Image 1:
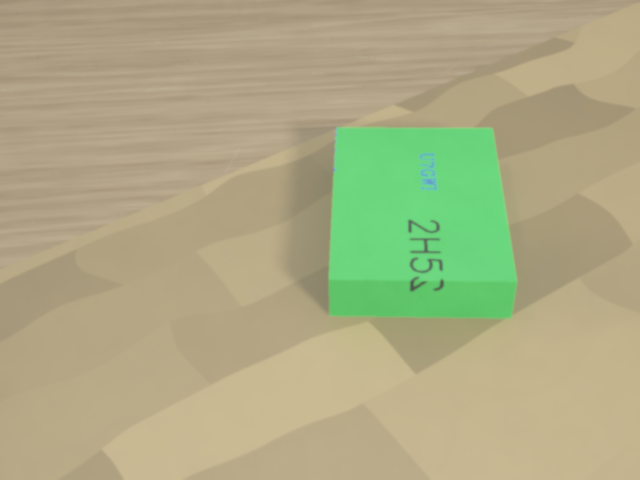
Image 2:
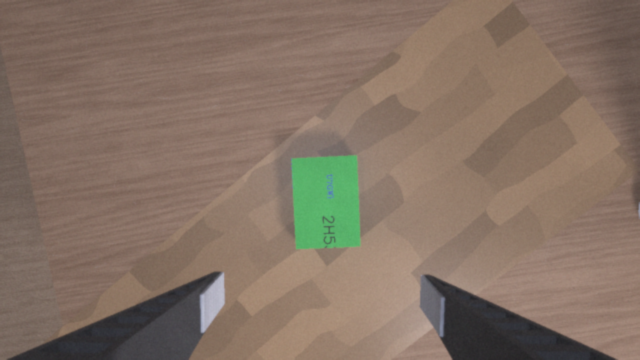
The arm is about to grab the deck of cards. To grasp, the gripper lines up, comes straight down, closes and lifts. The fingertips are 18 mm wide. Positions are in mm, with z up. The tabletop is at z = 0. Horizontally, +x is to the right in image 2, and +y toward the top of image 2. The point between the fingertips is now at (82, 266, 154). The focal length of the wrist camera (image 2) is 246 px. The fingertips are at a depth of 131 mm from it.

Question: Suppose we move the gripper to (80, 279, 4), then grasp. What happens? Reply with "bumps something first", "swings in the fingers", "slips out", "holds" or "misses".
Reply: holds

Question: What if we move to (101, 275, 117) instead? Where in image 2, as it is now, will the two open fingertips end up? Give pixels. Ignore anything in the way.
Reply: (272, 247) and (426, 249)

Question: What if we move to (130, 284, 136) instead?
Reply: (314, 244) and (488, 246)
